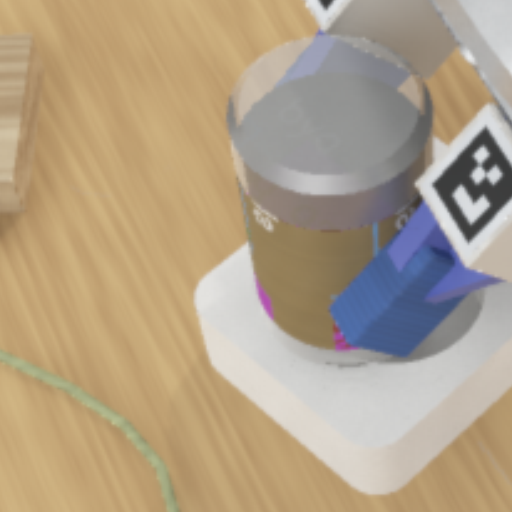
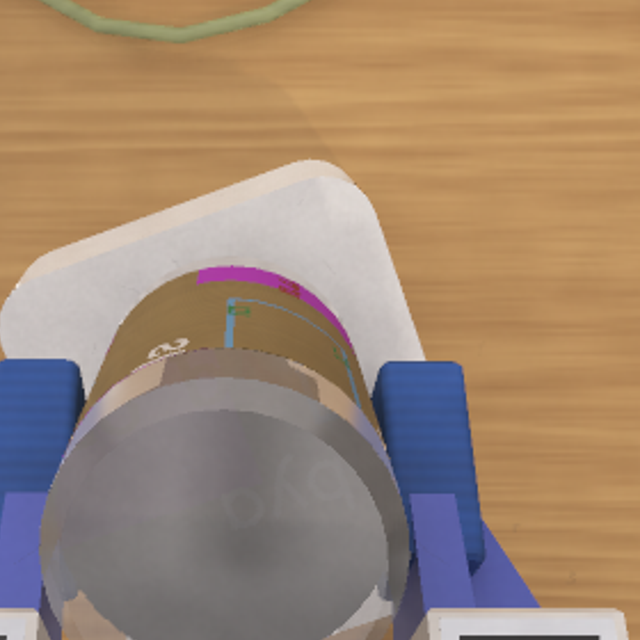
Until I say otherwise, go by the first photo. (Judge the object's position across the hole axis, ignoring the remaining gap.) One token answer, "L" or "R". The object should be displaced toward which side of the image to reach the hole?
R
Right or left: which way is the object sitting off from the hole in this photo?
left
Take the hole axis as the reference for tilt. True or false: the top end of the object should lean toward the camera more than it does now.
False
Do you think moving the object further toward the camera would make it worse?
Yes
